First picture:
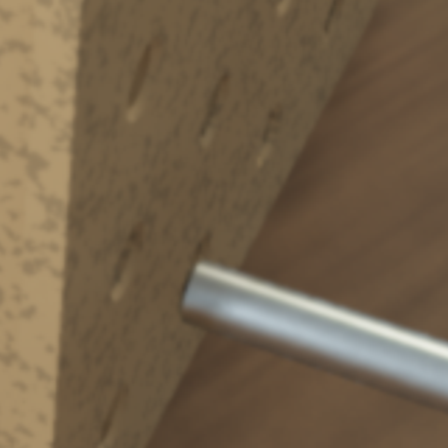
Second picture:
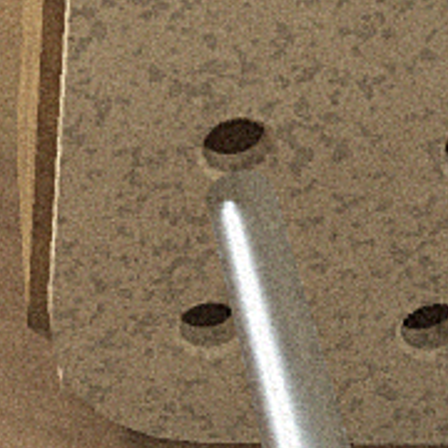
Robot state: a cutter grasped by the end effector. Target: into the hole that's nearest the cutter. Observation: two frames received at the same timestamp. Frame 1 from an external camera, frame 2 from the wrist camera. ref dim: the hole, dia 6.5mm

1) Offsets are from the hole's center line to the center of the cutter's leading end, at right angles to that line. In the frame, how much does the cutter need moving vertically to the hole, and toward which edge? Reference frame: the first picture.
1 mm, toward the top edge
